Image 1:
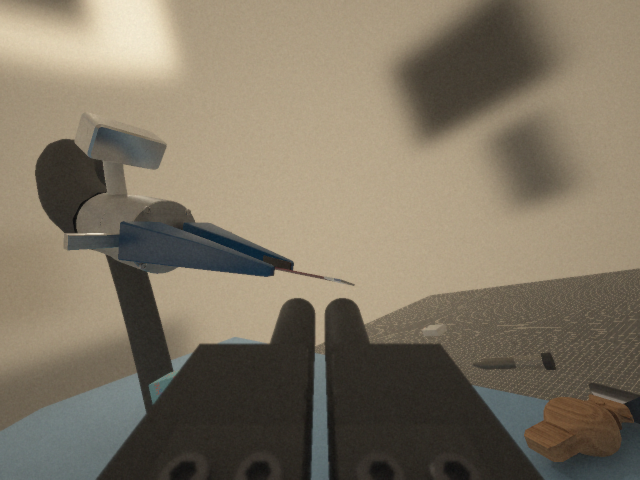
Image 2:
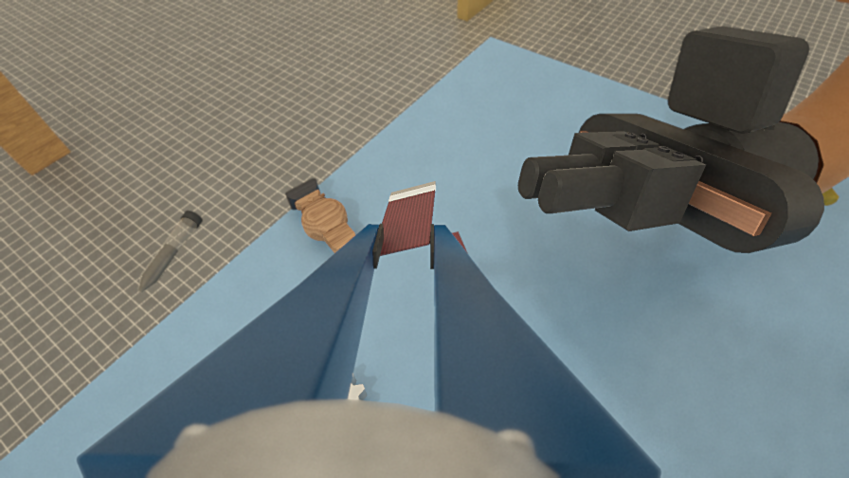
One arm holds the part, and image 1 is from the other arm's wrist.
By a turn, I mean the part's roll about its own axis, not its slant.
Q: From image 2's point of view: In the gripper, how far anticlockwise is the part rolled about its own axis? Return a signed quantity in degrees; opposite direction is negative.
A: 17
